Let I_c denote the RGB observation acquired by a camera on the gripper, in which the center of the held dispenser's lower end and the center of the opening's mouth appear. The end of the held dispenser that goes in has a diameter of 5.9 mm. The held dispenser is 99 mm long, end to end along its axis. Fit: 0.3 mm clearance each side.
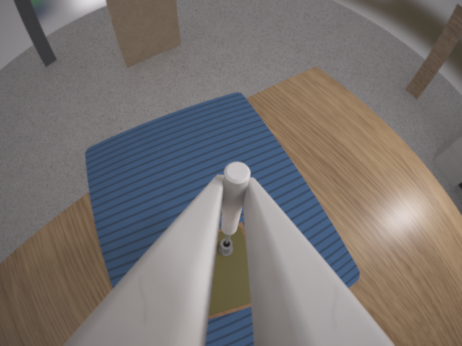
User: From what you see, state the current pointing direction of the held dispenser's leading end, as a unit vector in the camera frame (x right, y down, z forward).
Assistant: [-0.07, 0.56, 0.82]
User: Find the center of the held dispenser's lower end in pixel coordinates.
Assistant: (226, 242)
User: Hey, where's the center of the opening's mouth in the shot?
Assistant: (226, 243)
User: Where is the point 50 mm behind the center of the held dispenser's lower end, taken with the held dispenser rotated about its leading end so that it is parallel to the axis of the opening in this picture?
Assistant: (228, 229)
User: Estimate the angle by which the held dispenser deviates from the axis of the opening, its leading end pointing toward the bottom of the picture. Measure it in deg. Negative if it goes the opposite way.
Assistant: +6.0
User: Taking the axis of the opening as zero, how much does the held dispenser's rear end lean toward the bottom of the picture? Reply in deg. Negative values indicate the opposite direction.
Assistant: -6.0
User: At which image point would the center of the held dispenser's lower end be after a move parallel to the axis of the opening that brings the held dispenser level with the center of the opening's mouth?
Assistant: (226, 247)
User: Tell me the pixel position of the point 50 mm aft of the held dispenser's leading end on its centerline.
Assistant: (230, 220)
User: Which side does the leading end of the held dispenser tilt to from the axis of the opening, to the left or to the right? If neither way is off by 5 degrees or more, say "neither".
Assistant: neither
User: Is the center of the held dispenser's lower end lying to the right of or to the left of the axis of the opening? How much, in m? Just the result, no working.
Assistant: Left, 0.0003 m
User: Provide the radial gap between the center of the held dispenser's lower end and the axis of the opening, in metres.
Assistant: 0.0030 m
